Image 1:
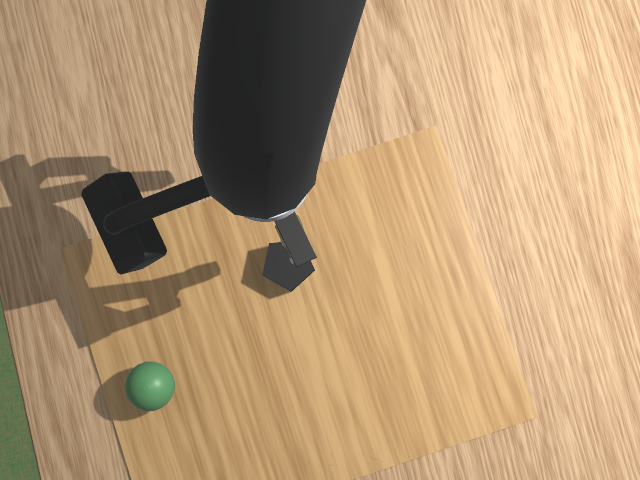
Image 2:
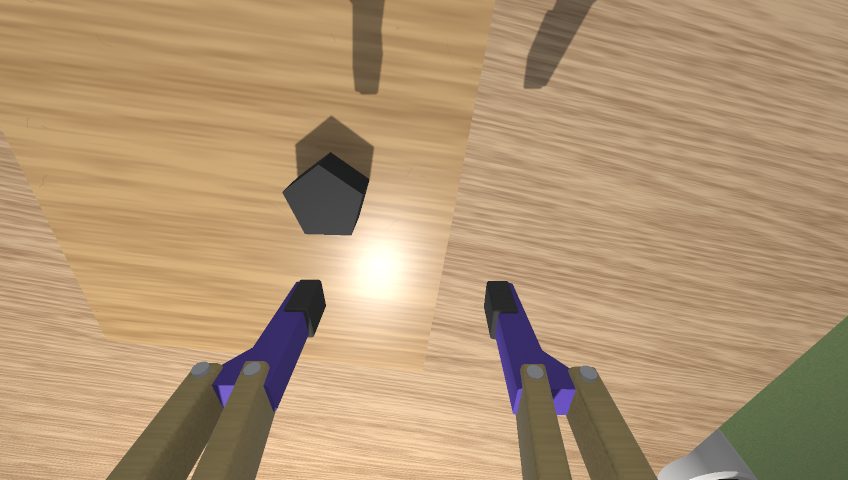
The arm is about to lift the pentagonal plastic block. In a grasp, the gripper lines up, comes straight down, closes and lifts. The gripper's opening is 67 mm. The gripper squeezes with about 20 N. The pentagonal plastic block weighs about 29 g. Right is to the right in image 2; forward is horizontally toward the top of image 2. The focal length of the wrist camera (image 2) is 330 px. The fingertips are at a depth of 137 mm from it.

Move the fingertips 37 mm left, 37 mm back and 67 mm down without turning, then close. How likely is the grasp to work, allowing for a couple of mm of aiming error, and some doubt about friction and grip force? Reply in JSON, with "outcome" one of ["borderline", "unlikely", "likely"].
{"outcome": "unlikely"}
